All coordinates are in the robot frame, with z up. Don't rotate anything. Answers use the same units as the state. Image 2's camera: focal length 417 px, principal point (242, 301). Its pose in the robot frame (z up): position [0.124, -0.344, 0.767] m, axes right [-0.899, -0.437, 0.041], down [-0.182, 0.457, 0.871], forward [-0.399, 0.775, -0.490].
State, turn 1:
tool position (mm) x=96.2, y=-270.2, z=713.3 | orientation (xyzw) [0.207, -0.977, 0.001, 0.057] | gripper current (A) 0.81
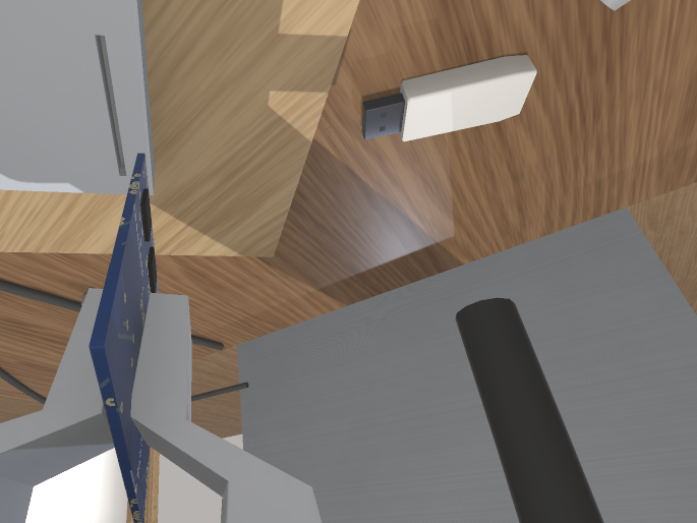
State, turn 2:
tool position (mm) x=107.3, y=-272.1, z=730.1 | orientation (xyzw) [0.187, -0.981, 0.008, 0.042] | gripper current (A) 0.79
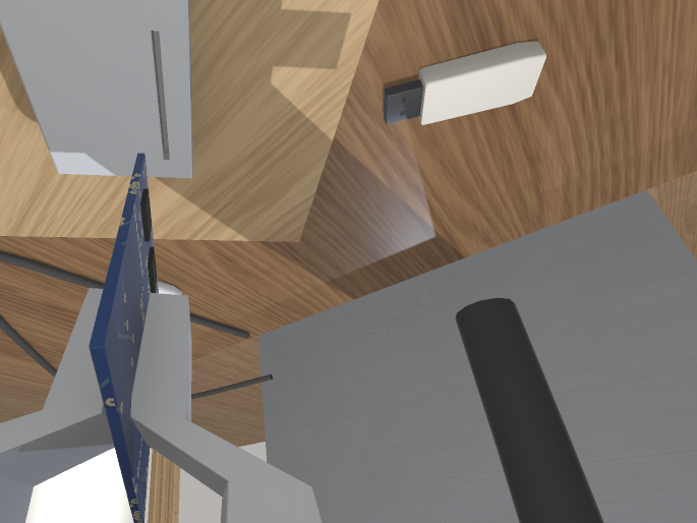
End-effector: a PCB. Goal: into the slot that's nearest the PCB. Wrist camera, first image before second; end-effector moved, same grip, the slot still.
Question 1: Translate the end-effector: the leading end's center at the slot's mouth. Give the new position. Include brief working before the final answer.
Now at x=107.3, y=-272.1, z=730.1
Move by x=0.0, y=0.0, z=-53.1
x: 107.3 + 0.0 = 107.3
y: -272.1 + 0.0 = -272.1
z: 730.1 - 53.1 = 677.0
So: x=107.3, y=-272.1, z=677.0
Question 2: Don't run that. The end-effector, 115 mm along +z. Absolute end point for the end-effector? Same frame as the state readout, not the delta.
x=107.3, y=-272.1, z=845.1
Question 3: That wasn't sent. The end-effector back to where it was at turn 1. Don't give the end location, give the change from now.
x=-11.1, y=1.9, z=-16.8
